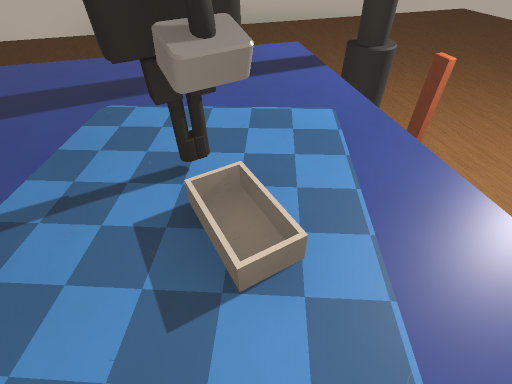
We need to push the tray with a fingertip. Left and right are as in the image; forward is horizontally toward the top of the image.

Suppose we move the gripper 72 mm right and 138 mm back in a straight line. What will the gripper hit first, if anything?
The tray
